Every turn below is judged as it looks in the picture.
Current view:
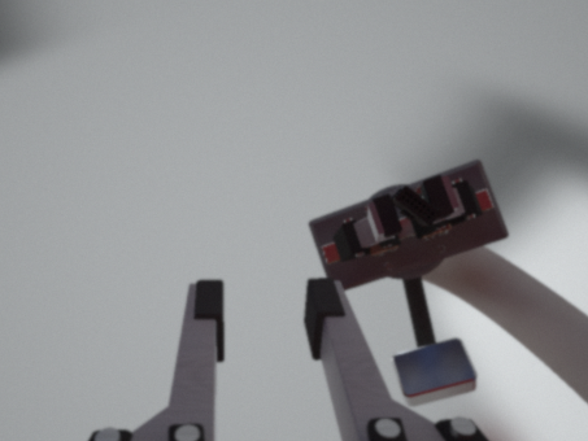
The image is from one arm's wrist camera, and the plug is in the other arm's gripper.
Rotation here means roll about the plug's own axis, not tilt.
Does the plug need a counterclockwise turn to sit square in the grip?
No

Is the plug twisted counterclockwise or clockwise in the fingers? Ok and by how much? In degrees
Counterclockwise, 31.4°
